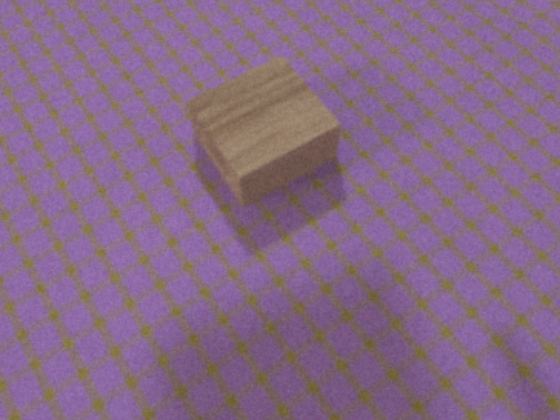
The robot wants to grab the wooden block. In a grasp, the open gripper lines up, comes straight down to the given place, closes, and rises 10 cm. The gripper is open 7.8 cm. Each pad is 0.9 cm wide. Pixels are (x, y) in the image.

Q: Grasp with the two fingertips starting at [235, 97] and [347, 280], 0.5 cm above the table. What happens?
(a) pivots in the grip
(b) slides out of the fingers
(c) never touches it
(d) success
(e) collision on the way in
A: d
